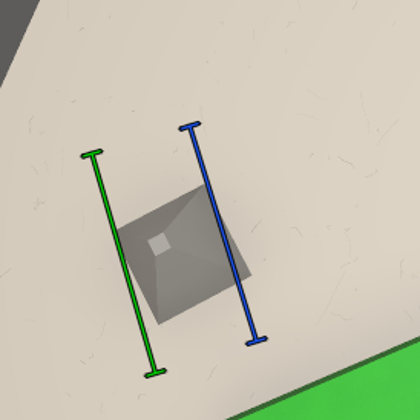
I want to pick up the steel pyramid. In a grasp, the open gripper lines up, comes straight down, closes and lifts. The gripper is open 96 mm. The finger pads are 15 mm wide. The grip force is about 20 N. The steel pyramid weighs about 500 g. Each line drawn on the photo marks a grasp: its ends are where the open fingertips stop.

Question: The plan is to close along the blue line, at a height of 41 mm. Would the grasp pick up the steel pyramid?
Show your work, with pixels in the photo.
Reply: Open fingertips: [189, 126] and [256, 341]
Way in: clear.
Between the pads: nothing. They close 3 mm to the side of it.
Answer: No.
